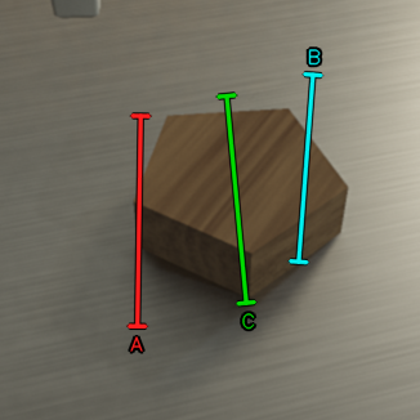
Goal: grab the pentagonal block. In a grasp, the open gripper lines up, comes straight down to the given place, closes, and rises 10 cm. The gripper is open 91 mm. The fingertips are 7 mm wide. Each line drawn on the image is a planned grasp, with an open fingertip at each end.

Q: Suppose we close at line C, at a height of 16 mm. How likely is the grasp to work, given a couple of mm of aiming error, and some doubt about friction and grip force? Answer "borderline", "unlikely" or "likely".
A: likely
